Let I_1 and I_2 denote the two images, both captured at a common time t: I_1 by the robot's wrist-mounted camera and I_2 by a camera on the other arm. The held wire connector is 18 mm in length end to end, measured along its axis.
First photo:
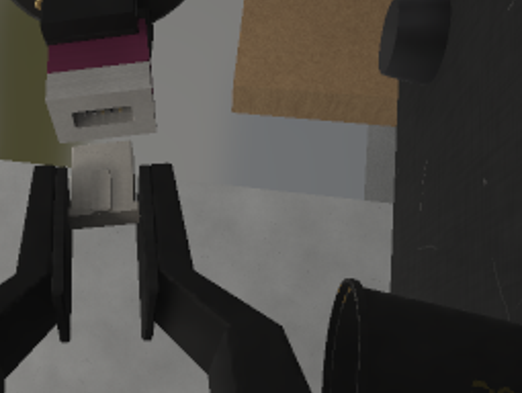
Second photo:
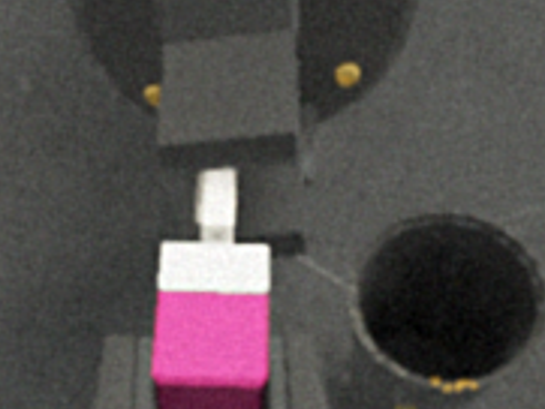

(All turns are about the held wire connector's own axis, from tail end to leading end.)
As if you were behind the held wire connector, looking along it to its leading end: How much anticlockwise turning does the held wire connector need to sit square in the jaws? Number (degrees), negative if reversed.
-8
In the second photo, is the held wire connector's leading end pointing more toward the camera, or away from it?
toward
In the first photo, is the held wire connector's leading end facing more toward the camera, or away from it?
away
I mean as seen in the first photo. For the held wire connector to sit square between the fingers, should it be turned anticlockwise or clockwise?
clockwise
